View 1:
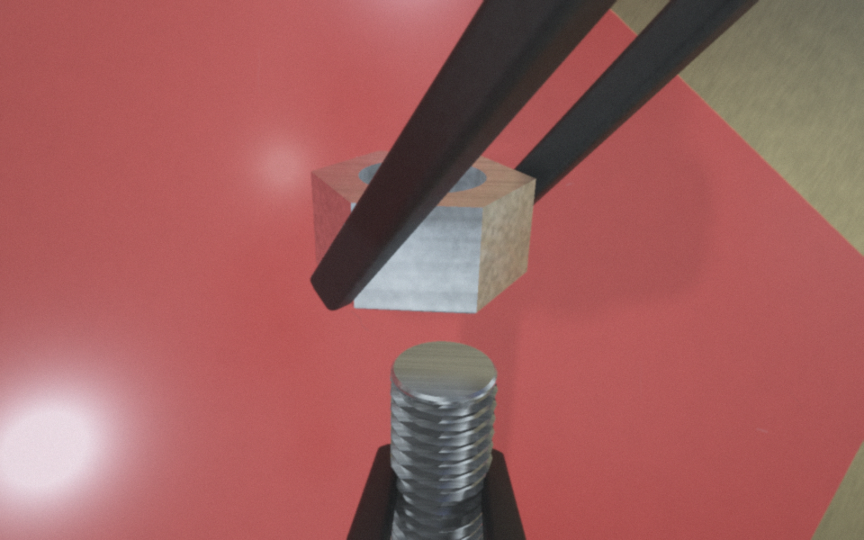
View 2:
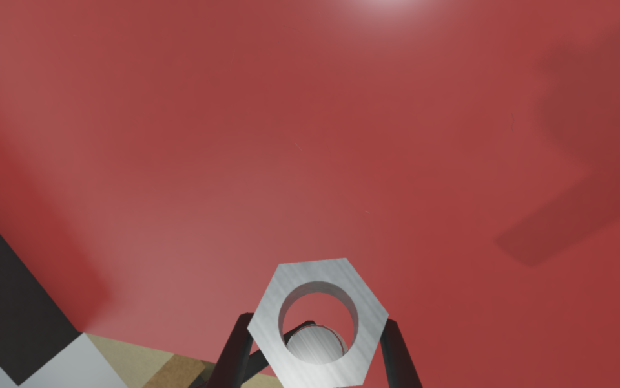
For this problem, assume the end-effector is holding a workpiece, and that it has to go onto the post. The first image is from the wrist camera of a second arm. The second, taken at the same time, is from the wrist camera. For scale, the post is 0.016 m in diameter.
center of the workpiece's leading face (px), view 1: (421, 269)
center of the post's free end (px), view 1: (444, 367)
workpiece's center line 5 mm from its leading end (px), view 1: (421, 236)
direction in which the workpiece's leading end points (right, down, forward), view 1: [-0.02, 0.91, 0.41]
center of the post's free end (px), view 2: (314, 354)
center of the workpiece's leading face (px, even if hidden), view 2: (318, 328)
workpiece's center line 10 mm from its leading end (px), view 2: (318, 323)
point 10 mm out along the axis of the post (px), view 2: (314, 352)
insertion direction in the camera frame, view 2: [0.01, 0.39, 0.92]
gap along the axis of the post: 13.7 mm
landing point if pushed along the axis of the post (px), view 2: (317, 334)
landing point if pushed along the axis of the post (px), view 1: (419, 352)
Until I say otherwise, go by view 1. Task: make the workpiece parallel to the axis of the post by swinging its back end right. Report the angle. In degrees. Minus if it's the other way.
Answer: 0
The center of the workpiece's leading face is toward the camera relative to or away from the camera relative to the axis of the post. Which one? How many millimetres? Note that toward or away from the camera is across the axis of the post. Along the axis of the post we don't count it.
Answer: away, 3.7 mm
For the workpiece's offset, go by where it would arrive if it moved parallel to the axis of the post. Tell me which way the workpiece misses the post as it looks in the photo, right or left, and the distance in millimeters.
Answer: Left, 3.7 millimeters
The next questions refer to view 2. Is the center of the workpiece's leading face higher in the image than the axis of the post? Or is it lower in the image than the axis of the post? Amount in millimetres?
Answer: higher, 5.2 mm
